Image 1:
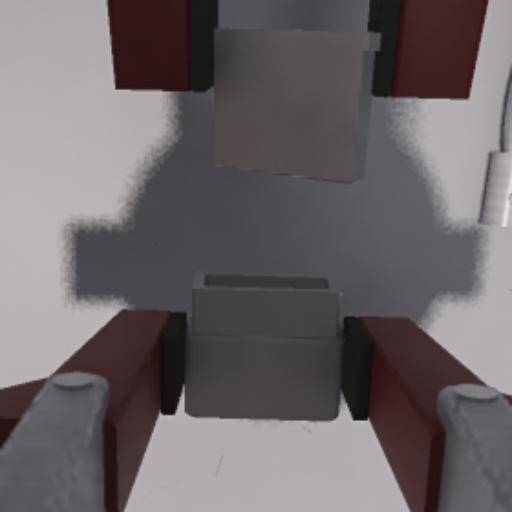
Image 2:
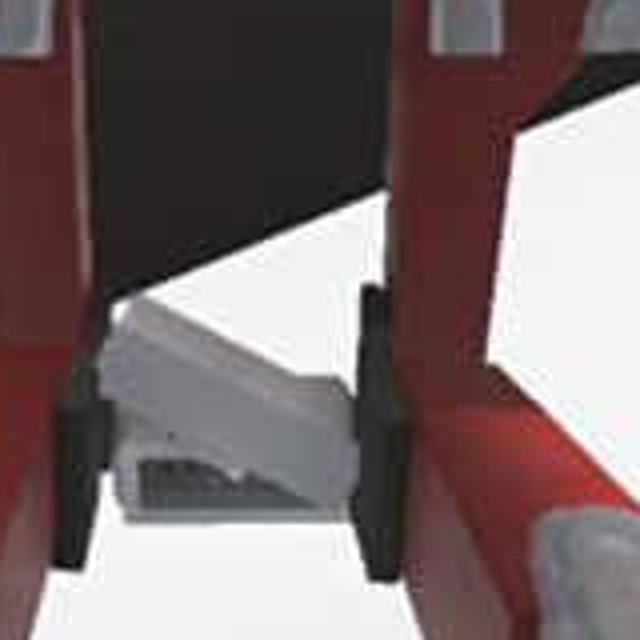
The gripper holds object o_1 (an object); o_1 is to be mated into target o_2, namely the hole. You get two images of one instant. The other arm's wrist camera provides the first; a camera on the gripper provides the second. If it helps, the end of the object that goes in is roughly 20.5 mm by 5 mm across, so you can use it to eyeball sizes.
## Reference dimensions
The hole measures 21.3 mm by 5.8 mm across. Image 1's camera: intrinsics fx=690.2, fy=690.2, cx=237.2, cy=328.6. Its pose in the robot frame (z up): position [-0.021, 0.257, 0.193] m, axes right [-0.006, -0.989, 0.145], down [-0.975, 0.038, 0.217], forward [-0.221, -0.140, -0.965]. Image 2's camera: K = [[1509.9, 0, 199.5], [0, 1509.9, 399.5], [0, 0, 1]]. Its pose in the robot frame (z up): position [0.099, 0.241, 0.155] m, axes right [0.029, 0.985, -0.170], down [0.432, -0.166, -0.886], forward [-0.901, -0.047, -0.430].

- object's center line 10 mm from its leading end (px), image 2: [227, 396]
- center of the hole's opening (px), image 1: [266, 281]
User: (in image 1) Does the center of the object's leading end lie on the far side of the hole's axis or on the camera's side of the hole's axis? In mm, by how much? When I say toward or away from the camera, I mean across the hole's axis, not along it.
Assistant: 18 mm to the camera's side
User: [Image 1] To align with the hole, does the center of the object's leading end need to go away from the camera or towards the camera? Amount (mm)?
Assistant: 18 mm away
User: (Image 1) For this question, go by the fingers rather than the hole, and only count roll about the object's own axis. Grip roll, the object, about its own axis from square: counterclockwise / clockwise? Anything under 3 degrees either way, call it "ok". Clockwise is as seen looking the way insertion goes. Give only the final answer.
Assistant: clockwise
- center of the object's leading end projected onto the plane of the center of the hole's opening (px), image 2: [222, 316]
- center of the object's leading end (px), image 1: [286, 172]
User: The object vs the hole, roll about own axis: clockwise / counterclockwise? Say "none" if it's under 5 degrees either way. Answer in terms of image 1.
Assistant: clockwise
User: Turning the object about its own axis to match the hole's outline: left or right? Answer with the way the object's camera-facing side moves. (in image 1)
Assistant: right
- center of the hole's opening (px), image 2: [238, 483]
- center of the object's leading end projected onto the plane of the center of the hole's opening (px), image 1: [278, 323]
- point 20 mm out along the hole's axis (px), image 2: [243, 550]
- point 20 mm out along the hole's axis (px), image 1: [271, 163]
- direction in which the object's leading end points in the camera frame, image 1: [-0.02, 0.92, 0.40]
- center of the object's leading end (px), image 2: [225, 367]
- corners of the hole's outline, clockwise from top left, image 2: [136, 457], [340, 457], [339, 509], [137, 510]
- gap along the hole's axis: 22 mm
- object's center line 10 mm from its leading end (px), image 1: [290, 94]
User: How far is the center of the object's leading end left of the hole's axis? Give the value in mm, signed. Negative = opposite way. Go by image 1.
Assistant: -2
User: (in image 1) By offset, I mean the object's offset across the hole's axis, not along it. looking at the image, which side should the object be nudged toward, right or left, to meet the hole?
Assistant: left
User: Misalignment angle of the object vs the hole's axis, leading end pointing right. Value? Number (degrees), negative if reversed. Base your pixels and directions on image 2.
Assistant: 0.0
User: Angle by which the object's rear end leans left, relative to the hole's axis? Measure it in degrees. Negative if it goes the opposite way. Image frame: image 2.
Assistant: 0.0
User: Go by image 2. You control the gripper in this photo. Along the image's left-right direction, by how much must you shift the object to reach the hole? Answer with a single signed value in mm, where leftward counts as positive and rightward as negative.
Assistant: -2 mm
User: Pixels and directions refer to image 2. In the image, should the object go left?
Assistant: No
